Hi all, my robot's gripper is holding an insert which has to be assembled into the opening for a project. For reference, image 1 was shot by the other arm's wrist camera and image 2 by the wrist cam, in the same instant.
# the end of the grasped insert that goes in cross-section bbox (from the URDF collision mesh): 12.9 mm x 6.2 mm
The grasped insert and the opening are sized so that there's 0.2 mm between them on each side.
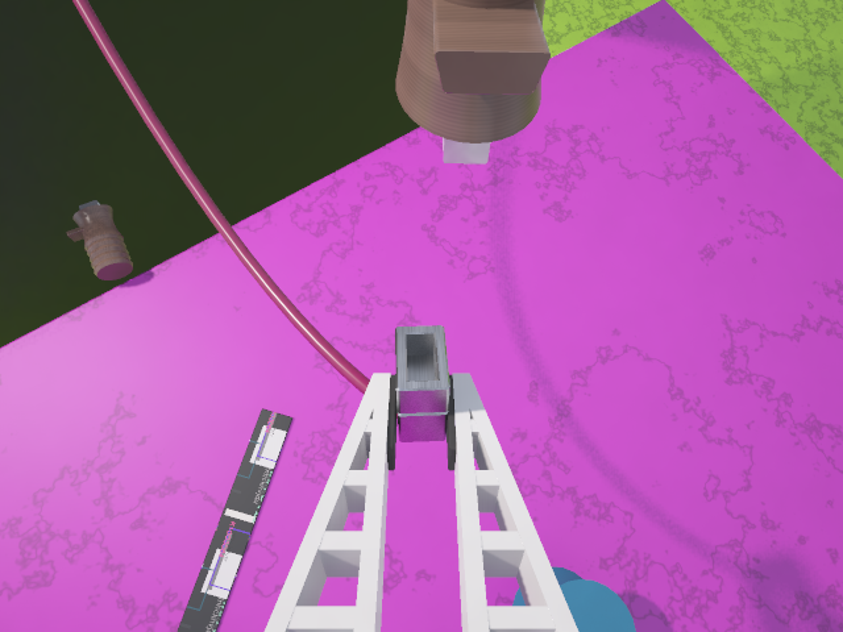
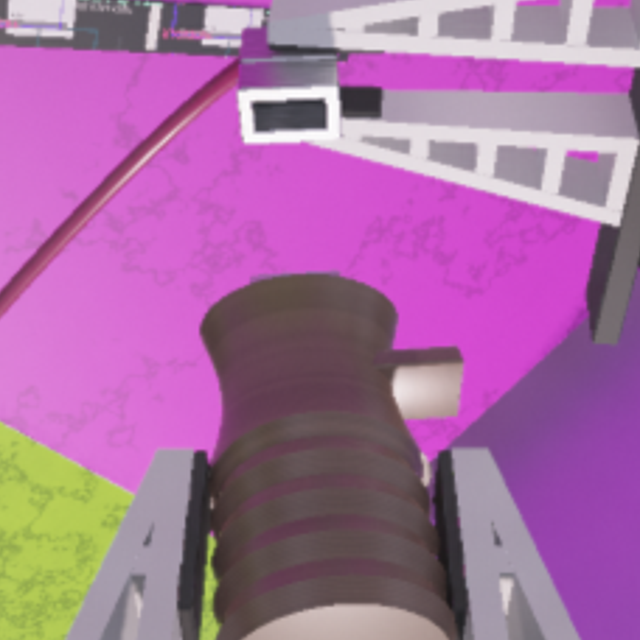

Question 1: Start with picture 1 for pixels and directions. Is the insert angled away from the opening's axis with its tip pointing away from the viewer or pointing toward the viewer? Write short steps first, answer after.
If it were straight, the insert would be seen about 61° from end-on
It's seen about 57° from end-on
Its rear end leans 61 - 57 = 4° toward the viewer, so its tip points away from the viewer
=> away
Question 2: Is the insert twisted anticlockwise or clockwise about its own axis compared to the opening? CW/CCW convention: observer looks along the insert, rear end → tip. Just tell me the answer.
clockwise
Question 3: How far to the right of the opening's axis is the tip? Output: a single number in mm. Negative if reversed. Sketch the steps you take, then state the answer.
Tip at (462, 138), opening at (421, 355)
Gap along the axis ≈ 54.0 mm
Pushed straight in, it lands at (447, 360)
Its miss has a component of 26.6 px to the right
Scale that way ≈ 4.45 px/mm
Offset = 26.6 / 4.45 = 6.0 mm
=> +6.0
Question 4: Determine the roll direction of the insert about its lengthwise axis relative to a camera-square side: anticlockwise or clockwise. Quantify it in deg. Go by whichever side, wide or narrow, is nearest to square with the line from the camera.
anticlockwise, 6 degrees
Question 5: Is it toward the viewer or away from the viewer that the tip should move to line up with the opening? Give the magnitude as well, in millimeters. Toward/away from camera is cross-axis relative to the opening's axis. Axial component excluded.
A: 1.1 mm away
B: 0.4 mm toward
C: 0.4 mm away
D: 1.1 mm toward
A
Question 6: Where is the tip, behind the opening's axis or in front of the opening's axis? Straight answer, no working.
in front
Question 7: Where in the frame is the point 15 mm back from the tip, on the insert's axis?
(472, 32)
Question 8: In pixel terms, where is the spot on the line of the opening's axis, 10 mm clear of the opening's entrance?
(421, 326)
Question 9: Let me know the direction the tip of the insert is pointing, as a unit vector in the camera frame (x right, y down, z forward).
[-0.02, 0.61, 0.79]
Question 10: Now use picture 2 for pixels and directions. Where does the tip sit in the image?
(295, 288)
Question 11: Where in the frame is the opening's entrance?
(289, 115)
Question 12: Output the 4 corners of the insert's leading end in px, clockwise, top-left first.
(251, 274), (338, 269), (337, 300), (253, 305)
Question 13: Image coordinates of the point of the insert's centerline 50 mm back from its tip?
(328, 582)
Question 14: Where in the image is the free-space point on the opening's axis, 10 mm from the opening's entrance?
(289, 147)
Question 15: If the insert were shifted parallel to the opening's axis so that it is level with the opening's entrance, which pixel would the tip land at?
(296, 87)
